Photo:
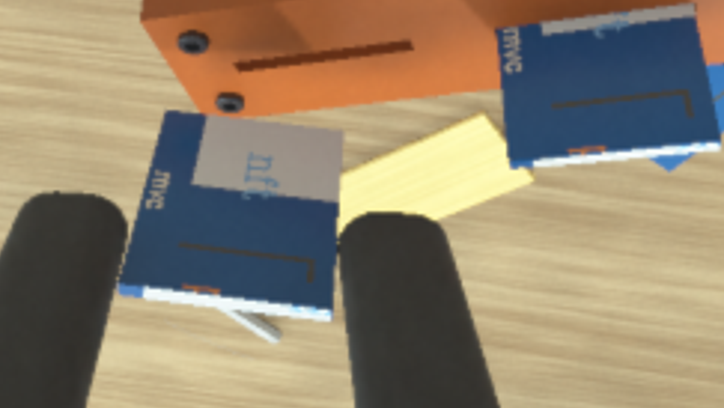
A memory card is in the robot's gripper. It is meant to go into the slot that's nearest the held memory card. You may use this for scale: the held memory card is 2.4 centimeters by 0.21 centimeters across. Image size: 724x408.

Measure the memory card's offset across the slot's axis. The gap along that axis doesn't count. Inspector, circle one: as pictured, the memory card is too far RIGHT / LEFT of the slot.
Left

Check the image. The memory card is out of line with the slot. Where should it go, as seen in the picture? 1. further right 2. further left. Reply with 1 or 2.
1

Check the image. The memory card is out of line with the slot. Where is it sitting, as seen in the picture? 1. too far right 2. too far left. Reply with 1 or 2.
2

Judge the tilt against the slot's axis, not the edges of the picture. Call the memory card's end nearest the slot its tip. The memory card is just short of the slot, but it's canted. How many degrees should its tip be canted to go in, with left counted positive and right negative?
+3°

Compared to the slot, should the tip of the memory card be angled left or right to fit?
Left.

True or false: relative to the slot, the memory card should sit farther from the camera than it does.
False

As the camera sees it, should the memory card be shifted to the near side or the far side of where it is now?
the near side

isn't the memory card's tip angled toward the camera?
no

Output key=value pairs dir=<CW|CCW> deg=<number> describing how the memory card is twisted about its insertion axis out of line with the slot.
dir=CW deg=19

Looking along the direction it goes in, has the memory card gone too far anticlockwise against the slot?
No

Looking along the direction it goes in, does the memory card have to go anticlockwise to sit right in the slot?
Yes
